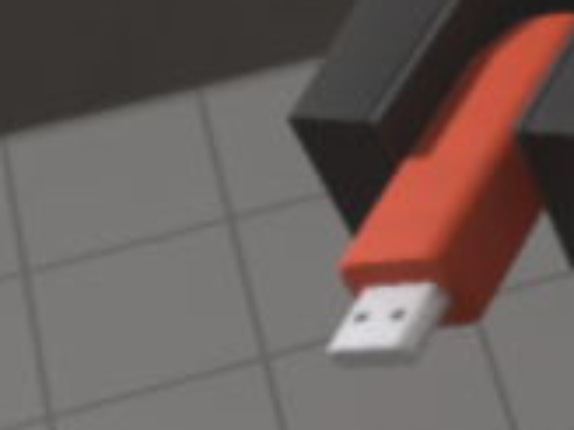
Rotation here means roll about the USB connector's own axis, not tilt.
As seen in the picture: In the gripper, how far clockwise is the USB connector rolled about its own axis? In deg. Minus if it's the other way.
-11

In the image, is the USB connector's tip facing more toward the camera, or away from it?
Toward

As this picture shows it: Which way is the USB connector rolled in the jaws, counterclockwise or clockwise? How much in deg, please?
Counterclockwise, 11°
